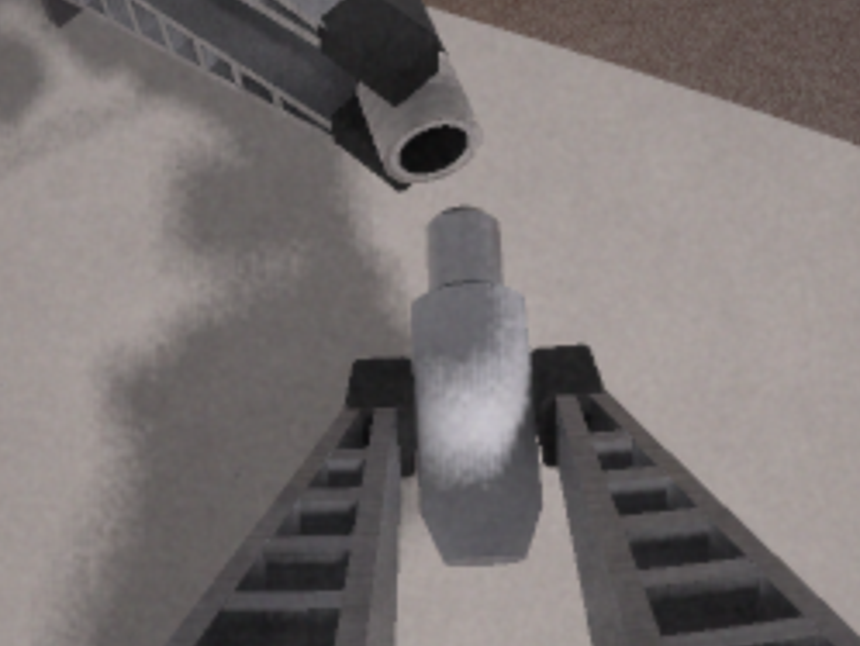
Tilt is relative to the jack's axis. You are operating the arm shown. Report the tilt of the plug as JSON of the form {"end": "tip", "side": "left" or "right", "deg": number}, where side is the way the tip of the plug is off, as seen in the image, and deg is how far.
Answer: {"end": "tip", "side": "right", "deg": 17}
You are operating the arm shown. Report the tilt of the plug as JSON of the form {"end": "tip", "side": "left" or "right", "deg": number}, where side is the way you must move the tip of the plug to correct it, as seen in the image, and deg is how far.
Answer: {"end": "tip", "side": "left", "deg": 17}
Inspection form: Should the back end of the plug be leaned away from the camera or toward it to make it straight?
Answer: The back end should be leaned 4° toward the camera.
